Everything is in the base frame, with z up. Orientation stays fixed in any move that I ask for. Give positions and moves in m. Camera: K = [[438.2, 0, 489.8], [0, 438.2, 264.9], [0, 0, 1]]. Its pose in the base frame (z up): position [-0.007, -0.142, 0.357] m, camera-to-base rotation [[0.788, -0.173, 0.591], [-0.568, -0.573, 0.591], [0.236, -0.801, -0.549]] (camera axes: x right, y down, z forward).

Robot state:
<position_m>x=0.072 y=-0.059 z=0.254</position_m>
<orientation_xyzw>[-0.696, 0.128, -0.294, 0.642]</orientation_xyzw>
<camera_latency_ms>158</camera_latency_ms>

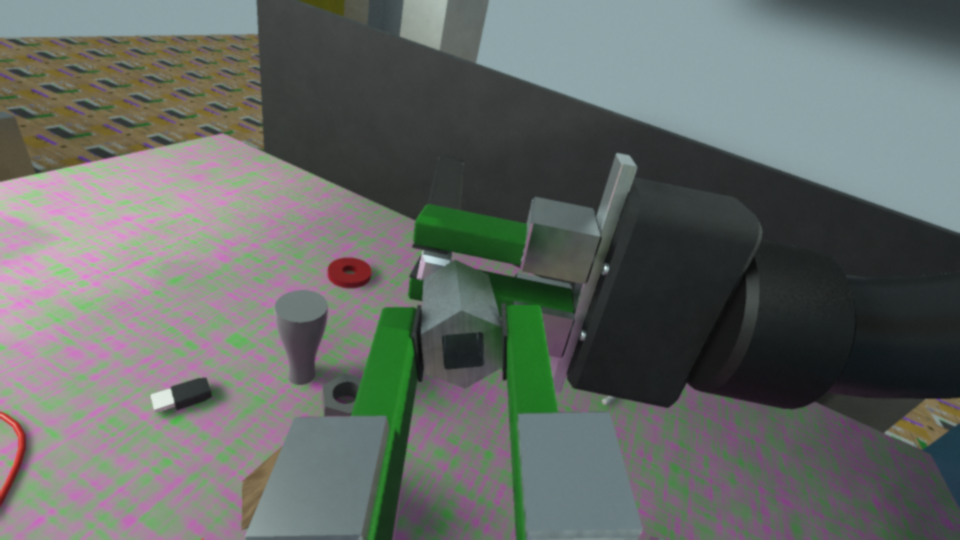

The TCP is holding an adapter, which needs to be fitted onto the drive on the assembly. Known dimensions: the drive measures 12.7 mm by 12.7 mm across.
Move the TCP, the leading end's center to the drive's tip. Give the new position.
x=0.070 y=-0.043 z=0.253

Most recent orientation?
[-0.696, 0.128, -0.294, 0.642]
